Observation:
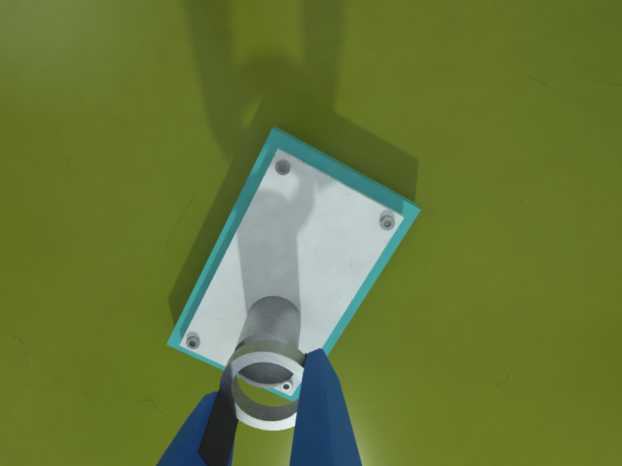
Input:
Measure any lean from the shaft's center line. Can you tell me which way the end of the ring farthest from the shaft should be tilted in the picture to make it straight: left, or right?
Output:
Right

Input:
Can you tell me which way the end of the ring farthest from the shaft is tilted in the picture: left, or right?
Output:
Left

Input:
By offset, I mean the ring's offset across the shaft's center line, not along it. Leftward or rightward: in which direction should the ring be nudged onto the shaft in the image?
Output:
Leftward

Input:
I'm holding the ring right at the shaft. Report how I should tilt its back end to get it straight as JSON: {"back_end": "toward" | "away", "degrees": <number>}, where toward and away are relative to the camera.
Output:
{"back_end": "toward", "degrees": 3}

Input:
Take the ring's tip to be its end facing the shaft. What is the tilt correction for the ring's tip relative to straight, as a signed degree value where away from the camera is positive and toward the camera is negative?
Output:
+3°

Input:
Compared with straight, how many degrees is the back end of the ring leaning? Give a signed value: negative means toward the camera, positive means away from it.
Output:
+3°

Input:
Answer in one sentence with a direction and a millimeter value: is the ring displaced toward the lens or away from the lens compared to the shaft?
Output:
It is displaced 2.0 mm away from the lens.
